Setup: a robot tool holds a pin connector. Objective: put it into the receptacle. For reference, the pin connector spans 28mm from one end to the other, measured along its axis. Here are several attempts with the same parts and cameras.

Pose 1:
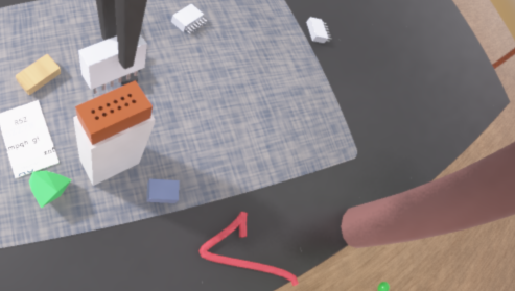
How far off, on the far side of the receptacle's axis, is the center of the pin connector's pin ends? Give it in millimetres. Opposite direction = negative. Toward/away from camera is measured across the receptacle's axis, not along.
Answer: 0.0
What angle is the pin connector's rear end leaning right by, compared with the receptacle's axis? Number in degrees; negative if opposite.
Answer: 0
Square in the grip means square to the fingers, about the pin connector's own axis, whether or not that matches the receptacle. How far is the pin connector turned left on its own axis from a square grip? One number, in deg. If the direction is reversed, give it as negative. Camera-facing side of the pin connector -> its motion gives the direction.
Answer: 0
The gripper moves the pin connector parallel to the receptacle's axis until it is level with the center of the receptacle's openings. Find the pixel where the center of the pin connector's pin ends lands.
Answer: (113, 106)

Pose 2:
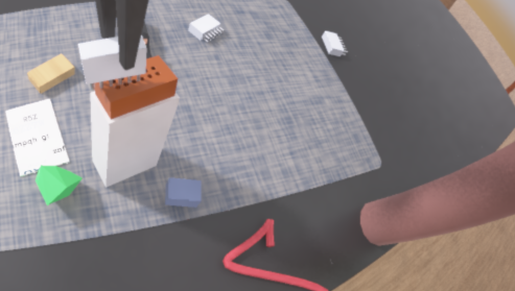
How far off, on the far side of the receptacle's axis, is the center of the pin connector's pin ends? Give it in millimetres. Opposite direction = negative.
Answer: -6.0
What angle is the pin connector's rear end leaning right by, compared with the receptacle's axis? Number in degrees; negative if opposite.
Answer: -2
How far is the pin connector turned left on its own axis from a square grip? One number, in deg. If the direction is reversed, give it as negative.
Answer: 16
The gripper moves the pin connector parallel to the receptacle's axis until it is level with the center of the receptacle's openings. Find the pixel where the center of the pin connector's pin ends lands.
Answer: (114, 84)

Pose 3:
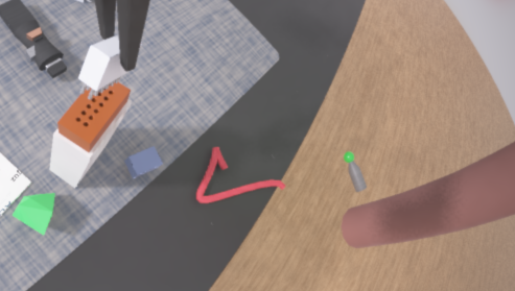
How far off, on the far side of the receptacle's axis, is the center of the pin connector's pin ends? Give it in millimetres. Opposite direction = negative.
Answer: 1.7
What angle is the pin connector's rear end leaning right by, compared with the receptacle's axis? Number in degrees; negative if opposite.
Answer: 12
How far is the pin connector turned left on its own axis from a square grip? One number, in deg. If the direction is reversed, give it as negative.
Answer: -24
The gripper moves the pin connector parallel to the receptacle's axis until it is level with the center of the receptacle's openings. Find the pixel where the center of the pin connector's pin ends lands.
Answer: (97, 103)

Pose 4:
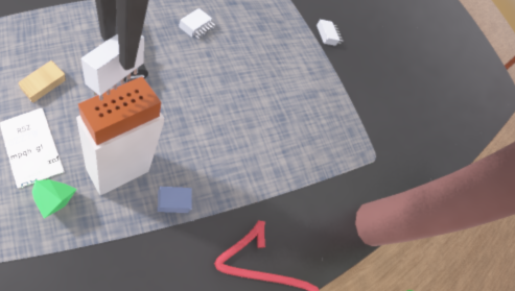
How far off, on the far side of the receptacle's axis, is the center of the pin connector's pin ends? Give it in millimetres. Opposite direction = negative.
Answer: 3.5
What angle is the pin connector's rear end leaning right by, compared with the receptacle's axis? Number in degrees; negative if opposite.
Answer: 0
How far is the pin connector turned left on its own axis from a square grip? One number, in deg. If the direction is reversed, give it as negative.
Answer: -16
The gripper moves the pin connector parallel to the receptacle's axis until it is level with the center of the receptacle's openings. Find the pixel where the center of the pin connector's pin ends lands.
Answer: (116, 97)

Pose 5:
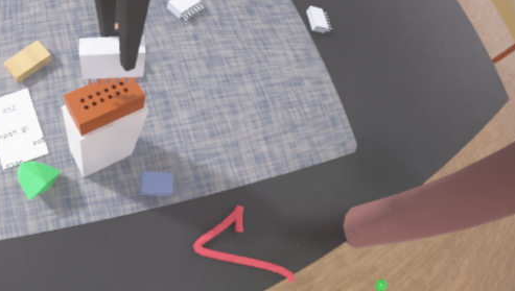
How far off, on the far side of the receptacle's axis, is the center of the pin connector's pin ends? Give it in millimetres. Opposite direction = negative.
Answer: 2.5
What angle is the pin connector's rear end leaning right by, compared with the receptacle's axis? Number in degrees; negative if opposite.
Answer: -1
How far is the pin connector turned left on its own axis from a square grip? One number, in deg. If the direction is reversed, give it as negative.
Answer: 25
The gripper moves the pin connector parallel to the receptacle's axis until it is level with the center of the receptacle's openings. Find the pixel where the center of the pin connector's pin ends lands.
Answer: (112, 91)

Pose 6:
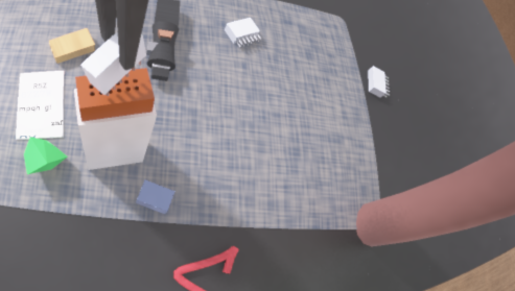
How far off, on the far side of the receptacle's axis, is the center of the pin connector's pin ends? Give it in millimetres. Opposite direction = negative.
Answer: 2.0
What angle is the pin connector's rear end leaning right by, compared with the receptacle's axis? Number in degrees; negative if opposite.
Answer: -10
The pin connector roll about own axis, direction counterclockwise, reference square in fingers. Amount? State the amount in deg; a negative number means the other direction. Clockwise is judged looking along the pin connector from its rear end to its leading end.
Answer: 16
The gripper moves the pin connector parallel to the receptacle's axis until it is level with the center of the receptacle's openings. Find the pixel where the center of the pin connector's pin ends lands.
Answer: (120, 84)

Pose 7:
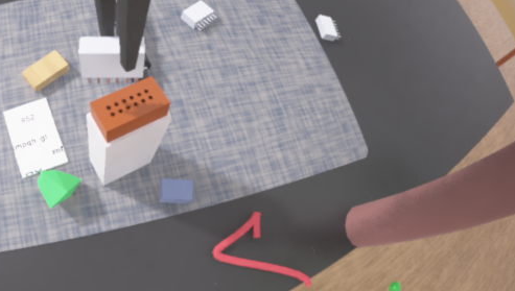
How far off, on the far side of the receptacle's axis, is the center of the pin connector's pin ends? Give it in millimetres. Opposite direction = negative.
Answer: 3.5
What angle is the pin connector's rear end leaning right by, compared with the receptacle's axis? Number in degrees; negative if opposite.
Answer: 0
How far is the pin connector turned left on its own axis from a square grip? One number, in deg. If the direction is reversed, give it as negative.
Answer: 28
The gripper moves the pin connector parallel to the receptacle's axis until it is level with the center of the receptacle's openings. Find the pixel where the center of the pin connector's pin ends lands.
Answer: (113, 96)

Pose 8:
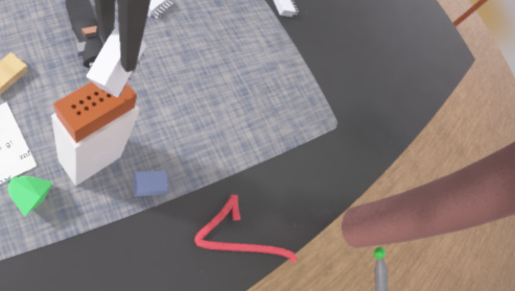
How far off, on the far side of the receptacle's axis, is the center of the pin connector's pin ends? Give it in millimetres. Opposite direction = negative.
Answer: 10.4
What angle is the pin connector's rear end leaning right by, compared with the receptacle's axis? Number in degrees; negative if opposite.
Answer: -21
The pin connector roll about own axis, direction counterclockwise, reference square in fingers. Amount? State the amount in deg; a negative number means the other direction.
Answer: 28
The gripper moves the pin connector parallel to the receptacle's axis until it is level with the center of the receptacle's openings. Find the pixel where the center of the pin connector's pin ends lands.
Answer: (126, 85)
